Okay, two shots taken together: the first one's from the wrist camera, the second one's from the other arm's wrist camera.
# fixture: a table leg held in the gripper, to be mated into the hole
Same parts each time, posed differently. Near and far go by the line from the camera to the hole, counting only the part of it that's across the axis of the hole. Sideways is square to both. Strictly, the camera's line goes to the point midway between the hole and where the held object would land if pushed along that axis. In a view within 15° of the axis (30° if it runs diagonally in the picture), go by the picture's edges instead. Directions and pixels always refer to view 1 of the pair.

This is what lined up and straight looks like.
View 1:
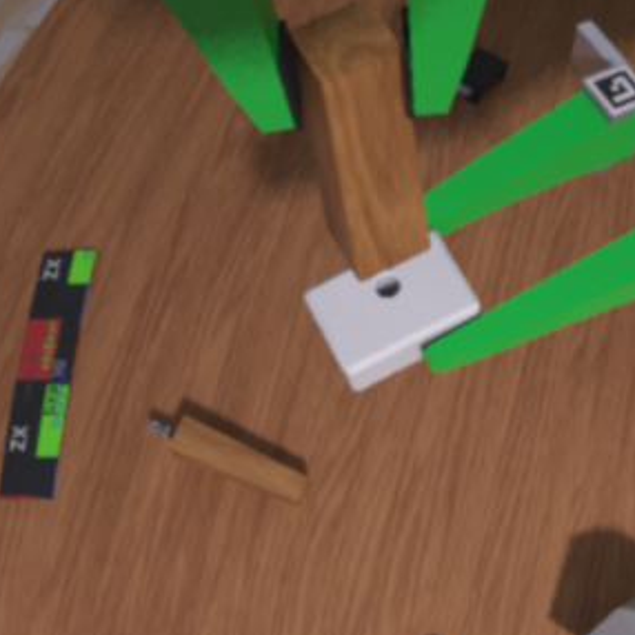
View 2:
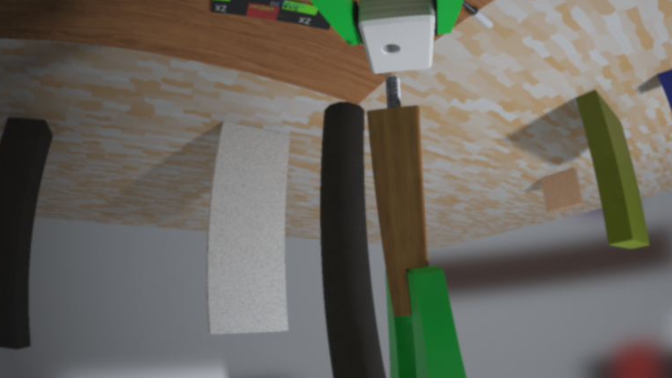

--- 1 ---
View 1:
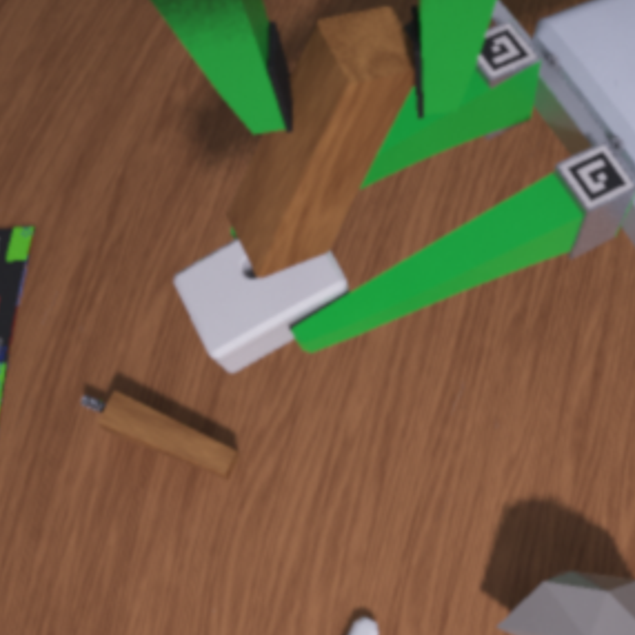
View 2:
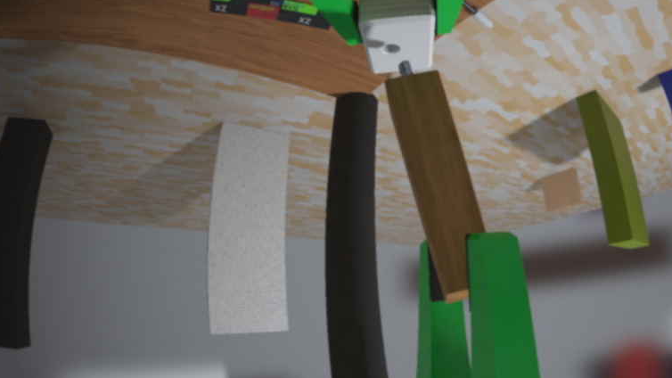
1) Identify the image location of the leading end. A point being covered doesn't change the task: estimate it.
(265, 260)

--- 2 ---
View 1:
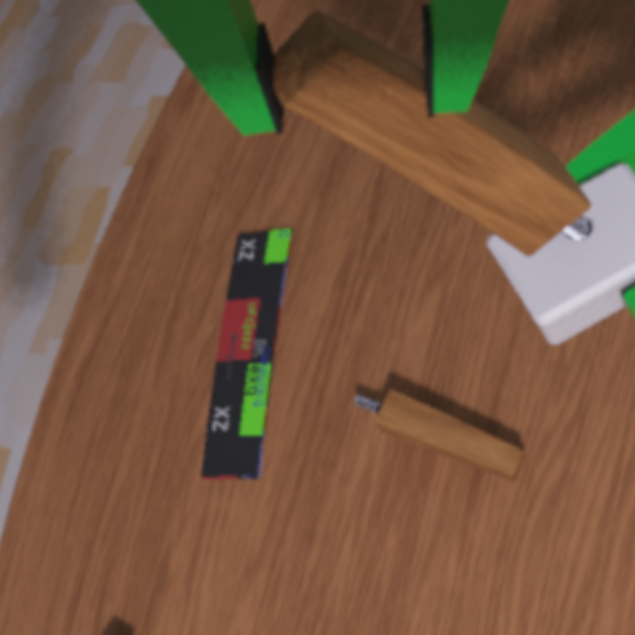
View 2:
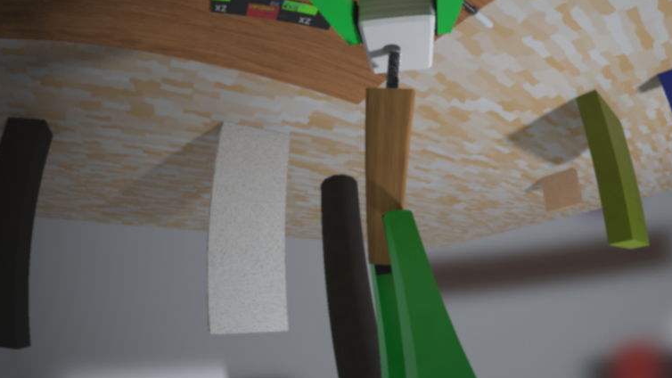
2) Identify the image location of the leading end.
(578, 230)

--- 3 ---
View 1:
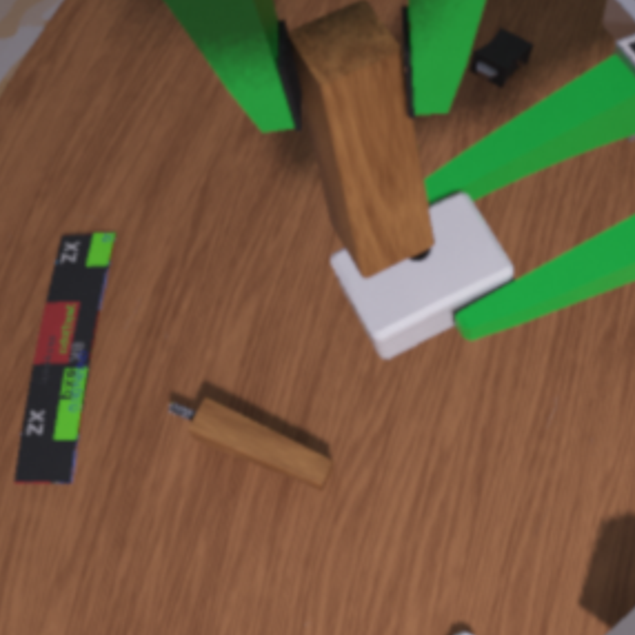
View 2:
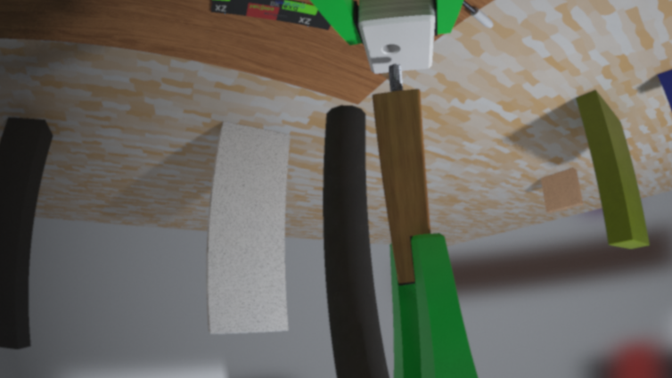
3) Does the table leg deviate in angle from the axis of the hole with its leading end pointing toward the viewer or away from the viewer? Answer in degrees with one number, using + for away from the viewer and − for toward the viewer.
1
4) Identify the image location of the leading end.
(387, 259)
